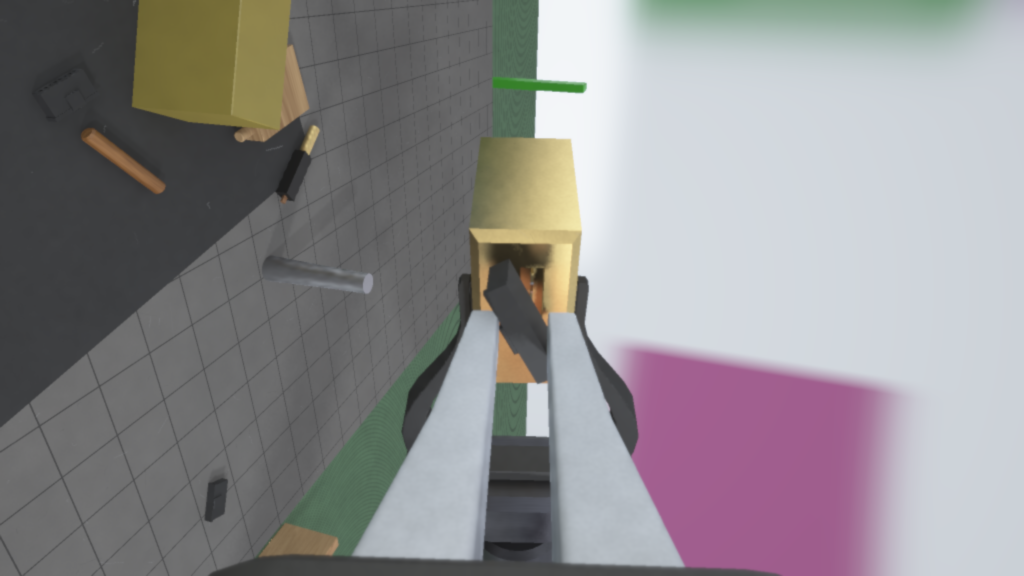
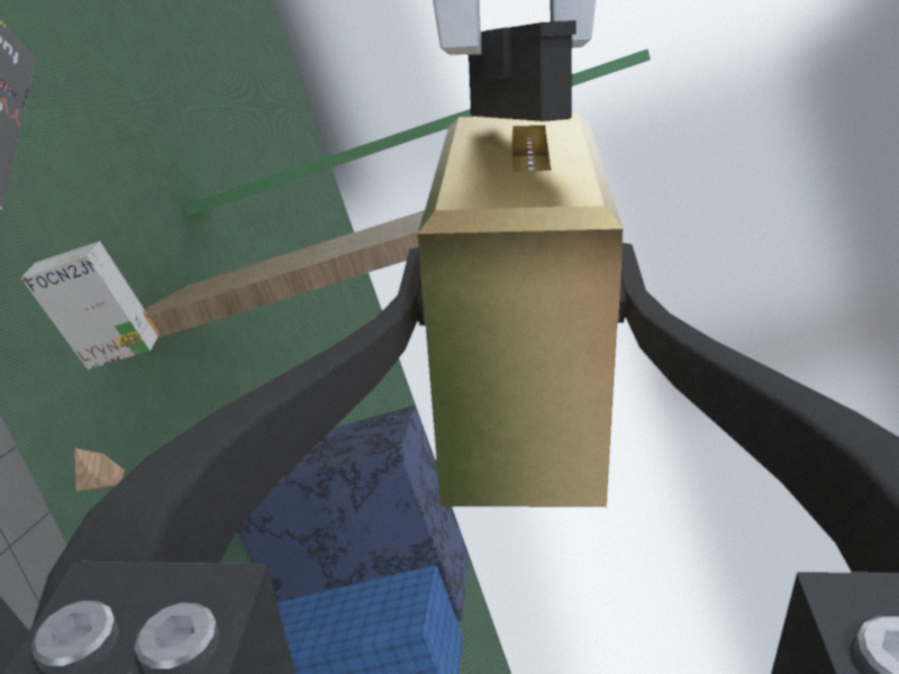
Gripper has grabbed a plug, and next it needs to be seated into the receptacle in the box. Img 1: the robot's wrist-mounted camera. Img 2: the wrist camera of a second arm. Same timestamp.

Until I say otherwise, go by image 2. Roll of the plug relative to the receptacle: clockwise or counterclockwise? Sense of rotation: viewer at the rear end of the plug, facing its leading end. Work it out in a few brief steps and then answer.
Across its leading end, its midline runs from (502, 119) to (531, 116)
Matched to the receptacle, that would run from (500, 119) to (533, 117)
So it's rolled about 27° counterclockwise
So: counterclockwise

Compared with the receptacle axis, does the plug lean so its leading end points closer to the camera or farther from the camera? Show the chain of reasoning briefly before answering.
If it were straight, the plug would be seen about 76° from end-on
It's seen about 86° from end-on
Its rear end leans 86 - 76 = 10° farther from the camera, so its leading end points closer to the camera
So: closer

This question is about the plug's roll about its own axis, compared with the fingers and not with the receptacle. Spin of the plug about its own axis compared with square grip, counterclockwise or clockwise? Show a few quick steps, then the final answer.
Across its leading end, its midline runs from (502, 119) to (531, 116)
Square in the fingers, that would run from (500, 119) to (533, 117)
So it's rolled about 27° counterclockwise
So: counterclockwise

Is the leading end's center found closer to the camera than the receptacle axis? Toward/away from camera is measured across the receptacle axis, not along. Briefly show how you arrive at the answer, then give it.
Image 2: leading end at (517, 118), receptacle at (530, 146)
Image 1: leading end at (523, 304), receptacle at (531, 308)
Let g be the gap along the axis, d the offset away from image 2's camera, and s the offset to the right in image 2
s ≈ -2.2 mm
In image 2 it looks 4.7 mm out along the axis: 0.96 g + 0.27 d = 4.7
In image 1 it looks -1.1 mm out along the axis: 0.67 g - 0.74 d + 0.03 s = -1.1
Solving: g = 3.6 mm, d = 4.6 mm
So: no
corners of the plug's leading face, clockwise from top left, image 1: (489, 266), (509, 258), (555, 340), (536, 347)
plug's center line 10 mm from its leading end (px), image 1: (522, 326)
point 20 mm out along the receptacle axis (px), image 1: (531, 365)
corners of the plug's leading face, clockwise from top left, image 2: (470, 116), (496, 114), (572, 119), (541, 122)
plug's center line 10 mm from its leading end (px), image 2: (515, 56)
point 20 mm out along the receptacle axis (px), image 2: (529, 18)
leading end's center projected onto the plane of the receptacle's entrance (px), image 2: (517, 139)
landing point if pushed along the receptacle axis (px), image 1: (523, 295)

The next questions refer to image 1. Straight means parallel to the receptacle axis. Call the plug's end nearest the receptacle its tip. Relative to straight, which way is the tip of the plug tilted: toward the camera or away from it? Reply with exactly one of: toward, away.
away
